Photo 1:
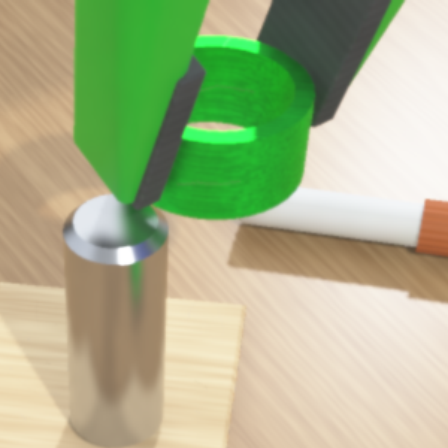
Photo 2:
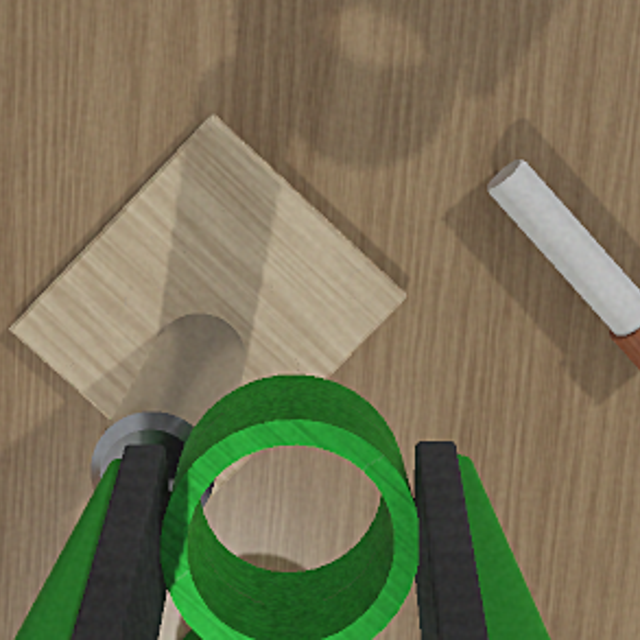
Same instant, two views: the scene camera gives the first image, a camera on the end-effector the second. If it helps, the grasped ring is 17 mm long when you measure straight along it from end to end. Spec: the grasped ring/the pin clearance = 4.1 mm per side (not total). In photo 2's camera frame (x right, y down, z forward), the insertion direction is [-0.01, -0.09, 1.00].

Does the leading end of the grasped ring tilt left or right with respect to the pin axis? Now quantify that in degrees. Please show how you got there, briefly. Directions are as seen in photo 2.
Leading end at (291, 484)
10 mm back along its center line: (291, 518)
If it were straight, that would be at (288, 519)
The difference has a component of 3.0 px right
At about 7.03 px/mm, that's 3.0 / 7.03 = 0.4 mm
Its back end leans asin(0.4 / 10) = 2° that way, so its leading end points left
Answer: 2° left
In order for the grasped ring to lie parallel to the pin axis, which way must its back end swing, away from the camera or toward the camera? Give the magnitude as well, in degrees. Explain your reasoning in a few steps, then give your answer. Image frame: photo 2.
Leading end at (291, 484)
10 mm back along its center line: (291, 518)
If it were straight, that would be at (288, 519)
The difference has a component of 1.8 px toward the camera
At about 6.75 px/mm, that's 1.8 / 6.75 = 0.3 mm
Its back end leans asin(0.3 / 10) = 2° that way, so its leading end points away from the camera
Answer: 2° away
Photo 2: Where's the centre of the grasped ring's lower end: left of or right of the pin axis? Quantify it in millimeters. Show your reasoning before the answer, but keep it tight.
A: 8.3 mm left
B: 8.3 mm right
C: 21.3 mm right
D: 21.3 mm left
Leading end at (291, 484), pin at (150, 477)
Gap along the axis ≈ 2.7 mm
Pushed straight on, it lands at (292, 475)
Its miss has a component of 137.0 px right
Scale that way ≈ 6.42 px/mm
Offset = 137.0 / 6.42 = 21.3 mm
Answer: C
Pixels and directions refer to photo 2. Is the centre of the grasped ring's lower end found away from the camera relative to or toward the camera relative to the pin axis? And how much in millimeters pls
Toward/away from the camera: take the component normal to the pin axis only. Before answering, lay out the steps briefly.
Photo 2: leading end at (291, 484), pin at (150, 477)
Photo 1: leading end at (210, 164), pin at (115, 220)
Let g be the gap along the axis, d the offset away from photo 2's camera, and s the offset to the right in photo 2
s ≈ 21.3 mm
In photo 2 it looks -6.3 mm out along the axis: 0.48 g + 0.87 d - 0.13 s = -6.3
In photo 1 it looks 10.3 mm out along the axis: 0.77 g - 0.6 d + 0.22 s = 10.3
Solving: g = 2.9 mm, d = -5.7 mm
Answer: 5.7 mm toward
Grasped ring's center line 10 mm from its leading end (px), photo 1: (214, 119)
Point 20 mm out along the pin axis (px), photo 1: (115, 132)
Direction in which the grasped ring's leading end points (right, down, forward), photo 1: [0.01, 0.69, 0.72]
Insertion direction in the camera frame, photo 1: [0.05, 0.67, 0.74]
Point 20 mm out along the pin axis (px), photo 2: (120, 551)
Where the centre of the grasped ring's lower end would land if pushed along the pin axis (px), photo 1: (210, 176)
